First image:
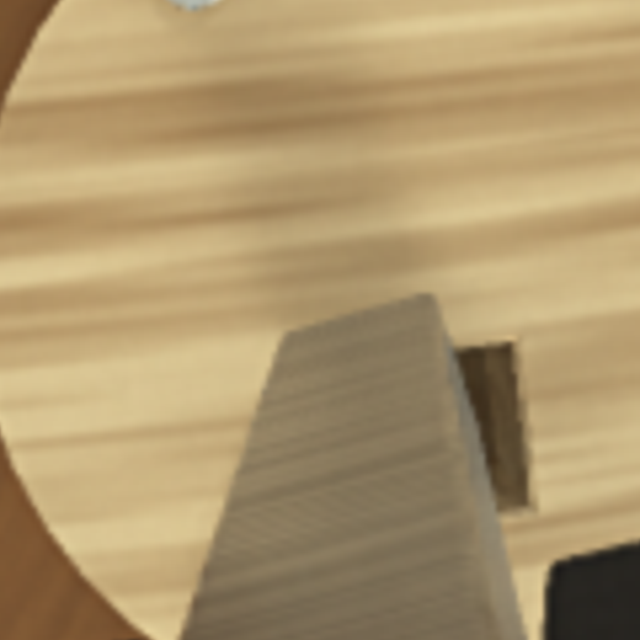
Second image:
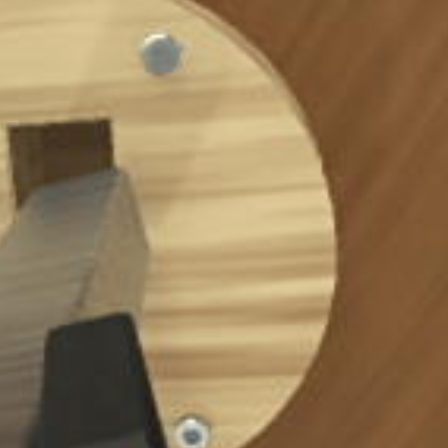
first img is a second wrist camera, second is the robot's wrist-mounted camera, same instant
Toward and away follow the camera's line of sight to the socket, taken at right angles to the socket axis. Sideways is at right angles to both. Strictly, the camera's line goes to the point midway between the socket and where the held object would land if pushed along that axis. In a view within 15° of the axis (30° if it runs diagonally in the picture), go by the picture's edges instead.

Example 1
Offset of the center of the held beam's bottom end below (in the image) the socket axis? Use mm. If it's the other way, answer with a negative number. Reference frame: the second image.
6.2

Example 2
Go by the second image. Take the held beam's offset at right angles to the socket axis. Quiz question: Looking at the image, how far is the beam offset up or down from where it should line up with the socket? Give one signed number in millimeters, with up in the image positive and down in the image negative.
-6.2 mm

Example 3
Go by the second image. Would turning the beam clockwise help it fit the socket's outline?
Yes.

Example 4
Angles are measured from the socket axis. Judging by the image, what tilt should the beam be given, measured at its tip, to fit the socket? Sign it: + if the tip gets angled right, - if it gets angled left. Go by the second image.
6°

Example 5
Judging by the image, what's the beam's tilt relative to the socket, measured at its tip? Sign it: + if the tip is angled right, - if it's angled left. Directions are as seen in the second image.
-6°
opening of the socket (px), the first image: (436, 439)
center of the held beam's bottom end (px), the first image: (379, 389)
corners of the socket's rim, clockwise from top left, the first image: (337, 366), (513, 342), (532, 508), (361, 534)
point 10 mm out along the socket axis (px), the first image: (452, 469)
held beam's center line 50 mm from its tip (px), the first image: (376, 599)
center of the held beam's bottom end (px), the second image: (92, 223)
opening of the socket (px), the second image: (62, 176)
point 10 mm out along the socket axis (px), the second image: (45, 192)
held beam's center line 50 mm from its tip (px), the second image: (35, 363)
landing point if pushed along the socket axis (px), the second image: (97, 215)
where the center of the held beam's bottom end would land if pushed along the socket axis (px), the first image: (375, 379)

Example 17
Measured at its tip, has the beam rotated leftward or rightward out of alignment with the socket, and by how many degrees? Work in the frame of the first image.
Rightward, 6°

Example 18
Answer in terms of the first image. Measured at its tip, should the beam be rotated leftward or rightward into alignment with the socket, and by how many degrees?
Leftward, 6°
